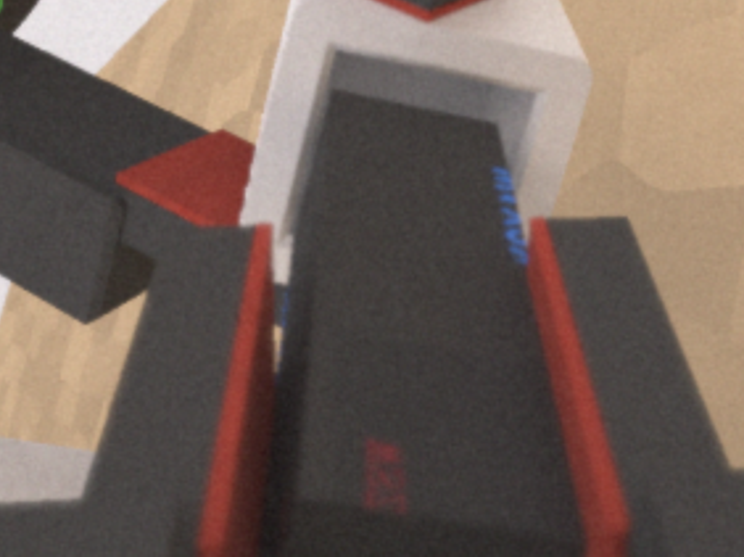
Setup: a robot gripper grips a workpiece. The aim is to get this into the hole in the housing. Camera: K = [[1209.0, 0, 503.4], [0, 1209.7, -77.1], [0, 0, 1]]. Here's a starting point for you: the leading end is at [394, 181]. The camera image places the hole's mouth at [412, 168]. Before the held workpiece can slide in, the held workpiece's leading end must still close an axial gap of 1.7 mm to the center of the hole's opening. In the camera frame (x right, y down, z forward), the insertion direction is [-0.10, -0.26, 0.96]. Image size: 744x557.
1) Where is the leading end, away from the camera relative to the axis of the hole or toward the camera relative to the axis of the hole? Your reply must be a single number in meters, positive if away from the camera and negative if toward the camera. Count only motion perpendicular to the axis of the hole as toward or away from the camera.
0.001
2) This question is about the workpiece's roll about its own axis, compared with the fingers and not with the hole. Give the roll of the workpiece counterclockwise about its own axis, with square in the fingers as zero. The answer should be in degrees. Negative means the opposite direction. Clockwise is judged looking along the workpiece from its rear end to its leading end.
-13.6
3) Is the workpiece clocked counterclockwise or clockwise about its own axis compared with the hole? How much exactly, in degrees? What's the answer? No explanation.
0.0 degrees
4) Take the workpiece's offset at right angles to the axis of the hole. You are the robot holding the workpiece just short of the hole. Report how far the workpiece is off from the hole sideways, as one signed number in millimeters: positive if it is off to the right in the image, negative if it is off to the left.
-2 mm
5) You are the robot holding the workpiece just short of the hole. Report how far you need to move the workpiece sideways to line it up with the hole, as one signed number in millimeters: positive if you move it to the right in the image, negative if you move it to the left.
+2 mm
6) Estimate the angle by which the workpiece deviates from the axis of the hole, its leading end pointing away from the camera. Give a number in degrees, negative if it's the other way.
-0.1
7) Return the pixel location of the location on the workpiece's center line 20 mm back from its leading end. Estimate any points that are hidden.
[398, 289]
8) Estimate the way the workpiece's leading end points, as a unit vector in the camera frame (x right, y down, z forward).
[-0.10, -0.26, 0.96]
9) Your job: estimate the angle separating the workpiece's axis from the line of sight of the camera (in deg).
27.2
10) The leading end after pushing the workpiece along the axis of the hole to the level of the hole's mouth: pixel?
[394, 174]
